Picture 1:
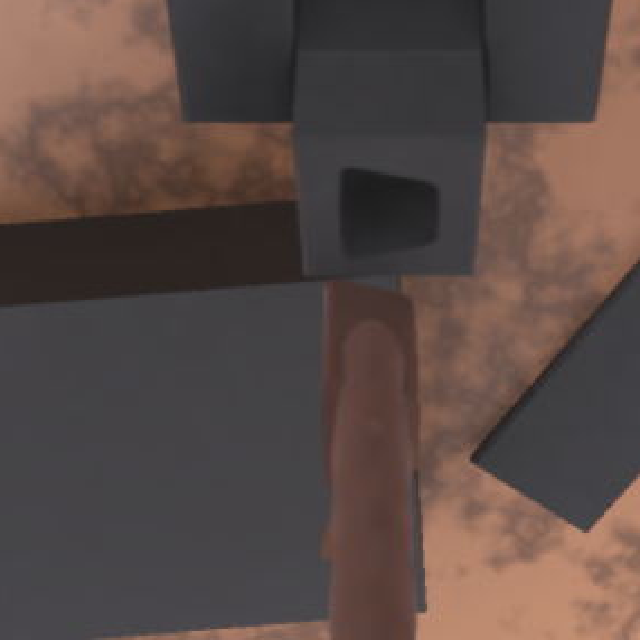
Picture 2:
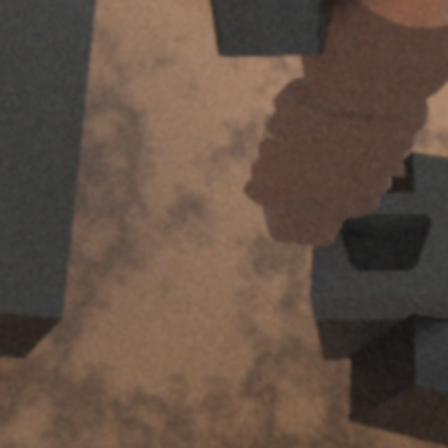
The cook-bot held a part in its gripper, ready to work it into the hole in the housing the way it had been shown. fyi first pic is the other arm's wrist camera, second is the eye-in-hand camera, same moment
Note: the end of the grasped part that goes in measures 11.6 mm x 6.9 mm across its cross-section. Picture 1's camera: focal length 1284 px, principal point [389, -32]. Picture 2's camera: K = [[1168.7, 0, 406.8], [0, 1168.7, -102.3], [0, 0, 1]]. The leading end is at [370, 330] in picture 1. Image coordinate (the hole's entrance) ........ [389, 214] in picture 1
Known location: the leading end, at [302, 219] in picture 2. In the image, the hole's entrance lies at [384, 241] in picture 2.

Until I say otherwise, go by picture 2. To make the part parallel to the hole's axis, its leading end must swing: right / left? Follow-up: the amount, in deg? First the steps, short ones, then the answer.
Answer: Leading end at [302, 219]
30 mm back along its center line: [353, 106]
If it were straight, that would be at [277, 98]
The difference has a component of 74.0 px right
At about 9.56 px/mm, that's 74.0 / 9.56 = 7.7 mm
Its back end leans asin(7.7 / 30) = 15° that way, so its leading end points left
Answer: 15° right
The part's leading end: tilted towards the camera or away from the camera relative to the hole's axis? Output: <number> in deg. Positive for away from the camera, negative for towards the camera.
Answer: 4
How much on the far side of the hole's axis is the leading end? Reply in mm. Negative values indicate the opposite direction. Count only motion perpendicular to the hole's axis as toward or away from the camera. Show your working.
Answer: Picture 2: leading end at [302, 219], hole at [384, 241]
Picture 1: leading end at [370, 330], hole at [389, 214]
Let g be the gap along the axis, d the offset away from picture 2's camera, and s the offset to the right in picture 2
s ≈ -9.8 mm
In picture 2 it looks 3.6 mm out along the axis: 0.39 g + 0.92 d + 0.07 s = 3.6
In picture 1 it looks 8.9 mm out along the axis: 0.83 g + 0.09 d - 0.54 s = 8.9
Solving: g = 4.0 mm, d = 3.0 mm
Answer: 3.0
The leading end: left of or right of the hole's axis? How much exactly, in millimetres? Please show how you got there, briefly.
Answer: Leading end at [302, 219], hole at [384, 241]
Gap along the axis ≈ 3.9 mm
Pushed straight in, it lands at [304, 232]
Its miss has a component of 77.5 px left
Scale that way ≈ 7.91 px/mm
Offset = 77.5 / 7.91 = 9.8 mm
Answer: 9.8 mm left
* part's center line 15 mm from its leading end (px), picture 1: [372, 495]
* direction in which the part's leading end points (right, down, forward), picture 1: [-0.02, -0.50, 0.86]
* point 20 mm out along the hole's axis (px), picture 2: [378, 169]
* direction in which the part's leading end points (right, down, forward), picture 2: [-0.25, 0.60, 0.76]
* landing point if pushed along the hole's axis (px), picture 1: [371, 286]
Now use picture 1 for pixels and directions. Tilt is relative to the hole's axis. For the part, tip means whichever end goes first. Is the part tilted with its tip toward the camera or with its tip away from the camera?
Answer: It's tilted 15° with its tip away from the camera.
